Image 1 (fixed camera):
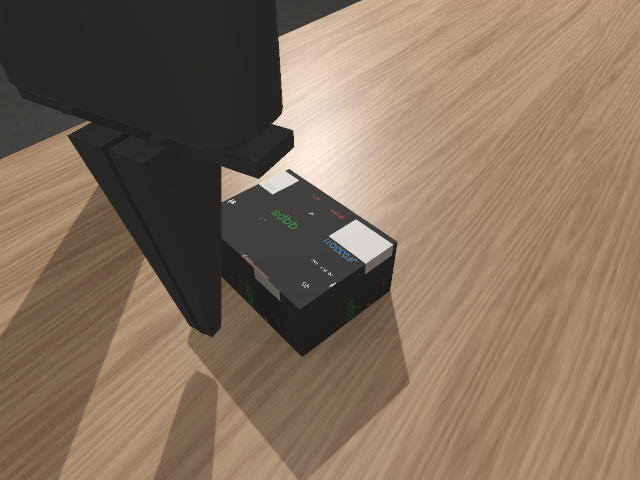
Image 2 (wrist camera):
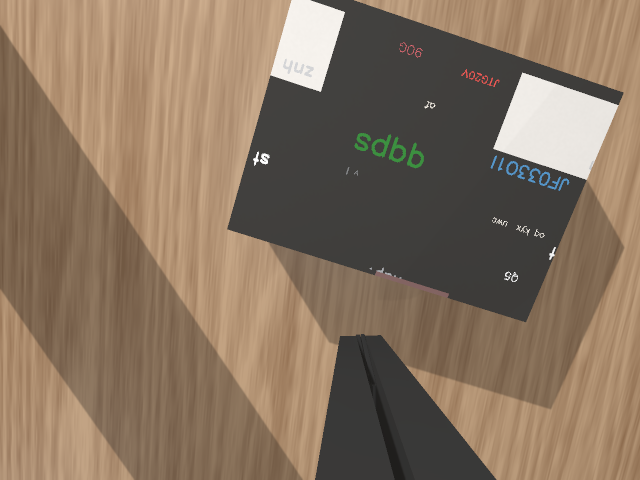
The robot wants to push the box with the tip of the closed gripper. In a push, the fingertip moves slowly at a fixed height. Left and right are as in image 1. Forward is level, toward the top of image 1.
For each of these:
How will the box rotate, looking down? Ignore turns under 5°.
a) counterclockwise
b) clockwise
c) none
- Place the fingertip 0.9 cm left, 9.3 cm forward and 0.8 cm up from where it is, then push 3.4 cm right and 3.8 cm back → c
